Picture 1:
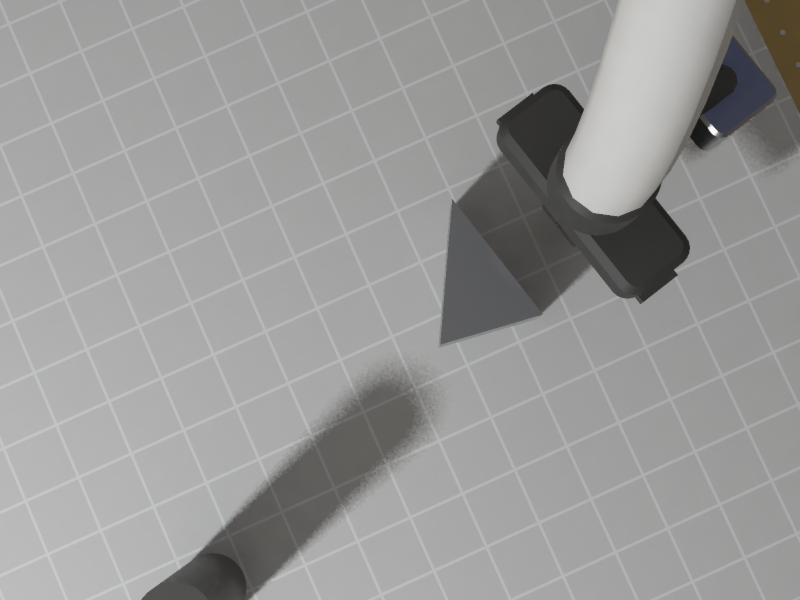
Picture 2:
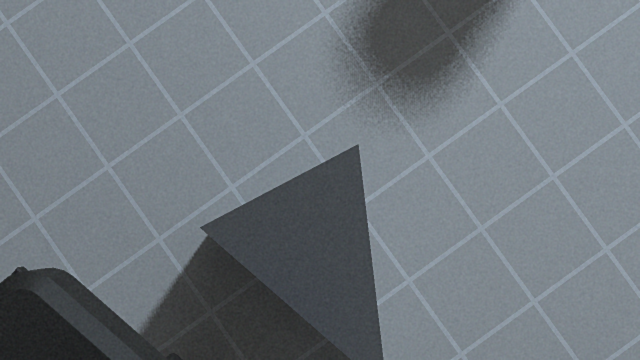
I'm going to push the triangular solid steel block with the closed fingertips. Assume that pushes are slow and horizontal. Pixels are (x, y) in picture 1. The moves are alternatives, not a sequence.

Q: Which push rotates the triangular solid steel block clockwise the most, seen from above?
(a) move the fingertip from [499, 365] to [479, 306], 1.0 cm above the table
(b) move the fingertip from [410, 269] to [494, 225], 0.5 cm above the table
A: (b)

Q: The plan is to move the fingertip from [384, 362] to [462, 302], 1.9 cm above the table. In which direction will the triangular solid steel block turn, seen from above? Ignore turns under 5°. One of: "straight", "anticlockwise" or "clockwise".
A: anticlockwise

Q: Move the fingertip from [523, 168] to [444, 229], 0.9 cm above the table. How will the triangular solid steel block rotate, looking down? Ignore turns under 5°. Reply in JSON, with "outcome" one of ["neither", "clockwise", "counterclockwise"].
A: {"outcome": "counterclockwise"}

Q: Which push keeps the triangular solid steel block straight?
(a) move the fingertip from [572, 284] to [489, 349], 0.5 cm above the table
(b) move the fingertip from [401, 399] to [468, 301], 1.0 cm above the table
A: (b)

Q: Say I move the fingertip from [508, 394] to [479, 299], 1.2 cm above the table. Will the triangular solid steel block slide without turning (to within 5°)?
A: Yes

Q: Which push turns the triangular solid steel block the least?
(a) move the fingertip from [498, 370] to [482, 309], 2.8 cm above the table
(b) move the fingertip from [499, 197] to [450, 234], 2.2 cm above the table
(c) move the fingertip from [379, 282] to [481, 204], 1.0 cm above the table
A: (a)

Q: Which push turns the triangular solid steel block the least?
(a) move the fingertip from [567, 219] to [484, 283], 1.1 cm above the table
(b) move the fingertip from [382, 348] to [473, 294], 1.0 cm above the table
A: (a)
